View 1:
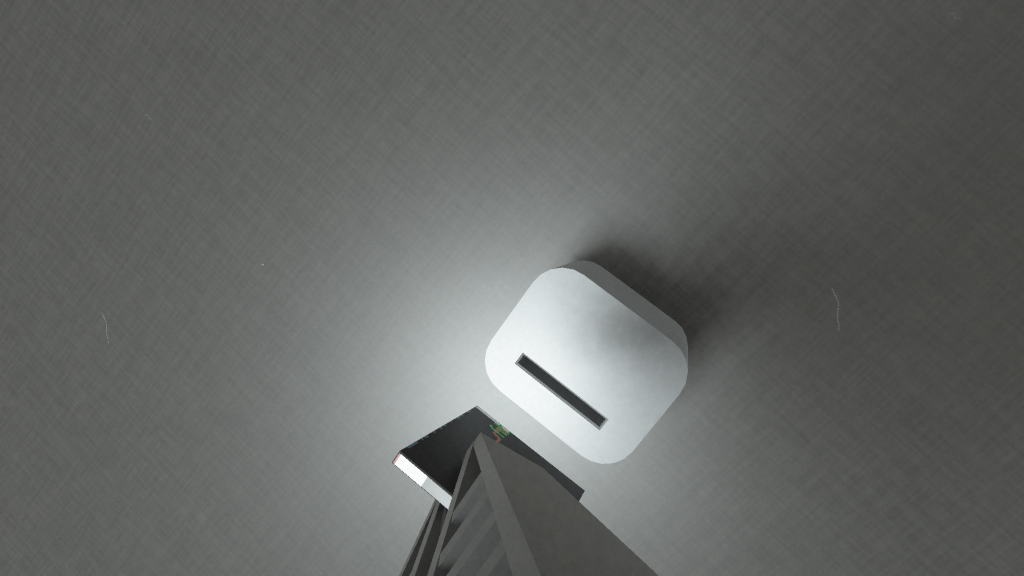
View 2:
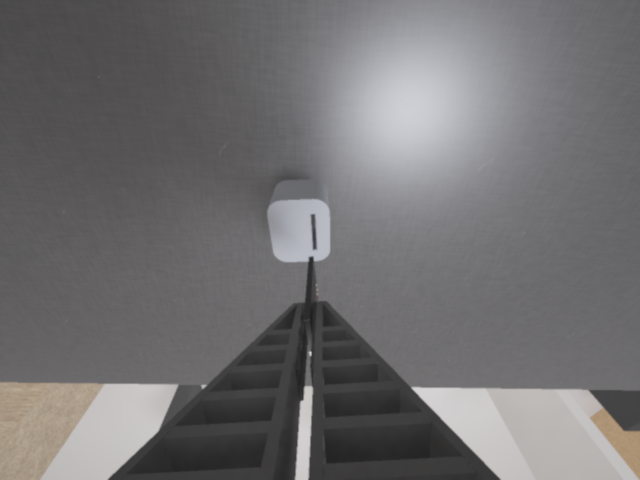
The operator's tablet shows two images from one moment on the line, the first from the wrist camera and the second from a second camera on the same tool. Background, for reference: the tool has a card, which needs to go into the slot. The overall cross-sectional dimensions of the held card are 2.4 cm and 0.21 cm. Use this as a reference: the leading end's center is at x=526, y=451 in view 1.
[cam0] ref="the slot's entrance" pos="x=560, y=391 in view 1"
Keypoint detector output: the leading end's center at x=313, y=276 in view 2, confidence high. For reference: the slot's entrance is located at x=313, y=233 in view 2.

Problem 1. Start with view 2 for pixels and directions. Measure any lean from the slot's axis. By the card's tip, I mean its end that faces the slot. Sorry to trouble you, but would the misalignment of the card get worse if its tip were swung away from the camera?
No
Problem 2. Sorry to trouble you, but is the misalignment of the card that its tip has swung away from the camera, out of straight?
No
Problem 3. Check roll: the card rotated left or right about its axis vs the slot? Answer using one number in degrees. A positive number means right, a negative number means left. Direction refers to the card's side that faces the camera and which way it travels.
-2
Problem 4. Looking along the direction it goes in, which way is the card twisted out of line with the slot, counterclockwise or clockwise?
It's twisted 2° counterclockwise out of line.
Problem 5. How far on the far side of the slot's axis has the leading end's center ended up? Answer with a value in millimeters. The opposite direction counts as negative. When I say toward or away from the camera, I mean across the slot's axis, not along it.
-2
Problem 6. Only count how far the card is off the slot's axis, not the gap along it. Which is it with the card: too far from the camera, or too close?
Too close to the camera, 2 mm.
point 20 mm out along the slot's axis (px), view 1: x=543, y=414
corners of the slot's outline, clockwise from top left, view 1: x=523, y=355, x=605, y=419, x=599, y=427, x=517, y=363
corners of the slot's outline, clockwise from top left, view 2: x=310, y=214, x=315, y=214, x=316, y=250, x=312, y=250
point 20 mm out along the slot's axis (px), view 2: x=313, y=253
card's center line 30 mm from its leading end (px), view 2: x=310, y=336
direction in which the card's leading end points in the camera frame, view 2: [0.02, -0.59, 0.80]
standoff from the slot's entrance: 40 mm
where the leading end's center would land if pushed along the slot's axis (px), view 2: x=313, y=230
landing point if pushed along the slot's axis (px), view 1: x=566, y=395
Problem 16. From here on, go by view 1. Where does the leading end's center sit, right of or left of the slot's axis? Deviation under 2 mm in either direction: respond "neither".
neither
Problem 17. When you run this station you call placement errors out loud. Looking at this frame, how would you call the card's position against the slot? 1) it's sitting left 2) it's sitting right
2
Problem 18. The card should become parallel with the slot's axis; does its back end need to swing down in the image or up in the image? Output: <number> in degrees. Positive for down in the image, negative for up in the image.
+4
